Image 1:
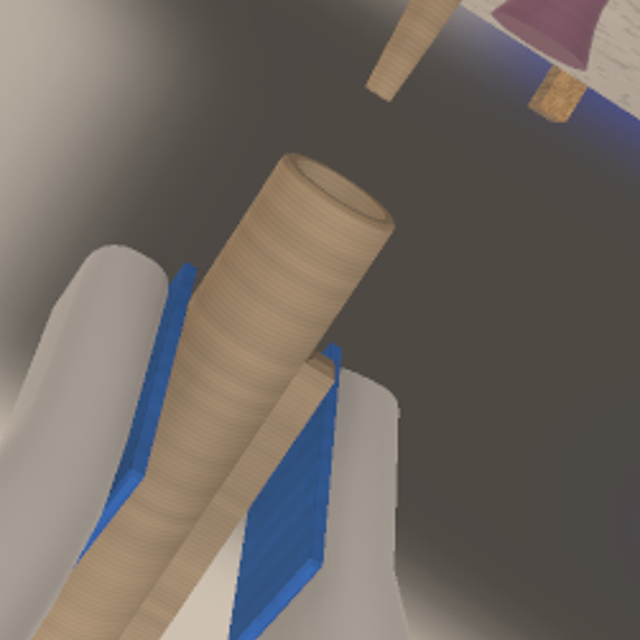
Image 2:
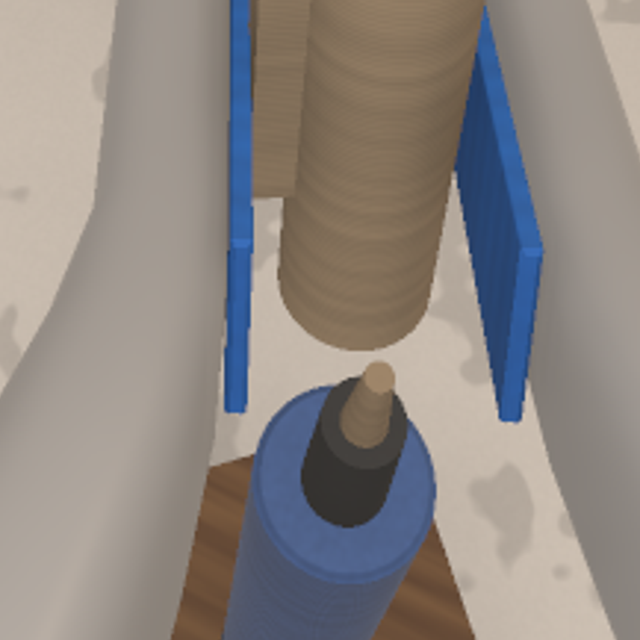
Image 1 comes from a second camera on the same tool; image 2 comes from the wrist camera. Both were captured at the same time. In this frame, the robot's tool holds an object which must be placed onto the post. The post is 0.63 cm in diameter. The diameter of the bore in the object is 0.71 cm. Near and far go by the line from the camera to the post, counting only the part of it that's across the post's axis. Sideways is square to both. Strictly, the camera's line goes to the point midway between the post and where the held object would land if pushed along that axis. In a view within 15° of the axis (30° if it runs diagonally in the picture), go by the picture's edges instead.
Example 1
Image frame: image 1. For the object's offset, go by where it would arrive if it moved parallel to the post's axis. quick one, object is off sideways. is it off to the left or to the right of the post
to the right
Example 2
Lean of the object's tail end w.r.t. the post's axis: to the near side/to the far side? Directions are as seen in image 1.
far side
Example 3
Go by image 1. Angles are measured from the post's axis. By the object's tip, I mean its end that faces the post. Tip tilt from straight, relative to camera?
10.9° toward the camera.
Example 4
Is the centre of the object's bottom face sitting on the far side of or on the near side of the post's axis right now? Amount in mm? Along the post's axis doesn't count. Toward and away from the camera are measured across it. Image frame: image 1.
3.7 mm to the far side
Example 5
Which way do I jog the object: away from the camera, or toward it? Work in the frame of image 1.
toward
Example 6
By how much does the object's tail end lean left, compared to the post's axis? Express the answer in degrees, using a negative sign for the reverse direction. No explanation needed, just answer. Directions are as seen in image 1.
1.6
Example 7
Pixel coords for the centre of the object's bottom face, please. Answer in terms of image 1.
(341,188)
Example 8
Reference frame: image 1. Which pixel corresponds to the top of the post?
(377,94)
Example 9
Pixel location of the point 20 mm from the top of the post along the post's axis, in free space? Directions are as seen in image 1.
(214,359)
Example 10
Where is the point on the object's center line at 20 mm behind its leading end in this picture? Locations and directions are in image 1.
(186,424)
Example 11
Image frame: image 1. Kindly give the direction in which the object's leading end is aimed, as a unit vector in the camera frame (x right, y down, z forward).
[0.54, -0.82, -0.19]
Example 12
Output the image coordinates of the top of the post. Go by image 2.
(379,376)
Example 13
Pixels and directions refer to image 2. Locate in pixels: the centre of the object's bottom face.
(353,281)
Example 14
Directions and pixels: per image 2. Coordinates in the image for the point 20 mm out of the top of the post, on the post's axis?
(421,254)
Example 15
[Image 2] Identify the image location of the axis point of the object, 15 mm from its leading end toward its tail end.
(373,127)
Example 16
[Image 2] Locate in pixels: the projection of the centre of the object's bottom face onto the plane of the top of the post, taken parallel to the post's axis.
(343,318)
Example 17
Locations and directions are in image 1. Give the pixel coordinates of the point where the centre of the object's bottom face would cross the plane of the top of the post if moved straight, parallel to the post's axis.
(391,106)
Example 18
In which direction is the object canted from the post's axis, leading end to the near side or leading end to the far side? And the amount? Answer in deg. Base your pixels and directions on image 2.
10.1° to the near side
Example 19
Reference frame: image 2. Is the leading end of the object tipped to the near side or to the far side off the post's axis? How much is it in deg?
10.1° to the near side
